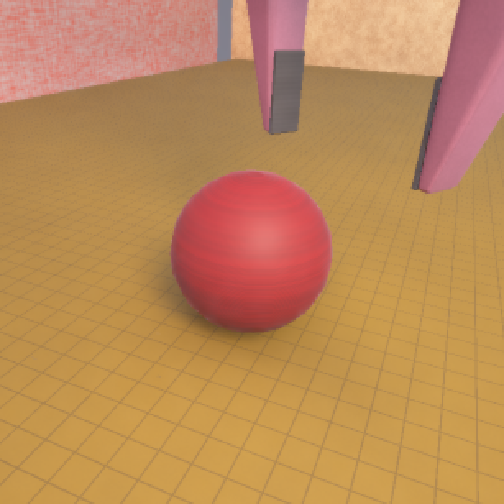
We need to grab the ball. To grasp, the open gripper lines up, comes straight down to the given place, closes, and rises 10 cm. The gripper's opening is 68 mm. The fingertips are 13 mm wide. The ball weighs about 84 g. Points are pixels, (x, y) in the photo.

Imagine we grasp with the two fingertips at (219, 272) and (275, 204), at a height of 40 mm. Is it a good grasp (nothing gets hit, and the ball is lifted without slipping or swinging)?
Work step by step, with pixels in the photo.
Way in: clear.
The fingers overlap it by 24 mm from their tips.
Width at the pads: 61 mm
Once gripped, the pads press on it about 10° from head-on.
Weight: about 84 g
Center of mass: (251, 252), 1 mm horizontally from the middle of where it's gripped
The pads can hold that.
Answer: Yes
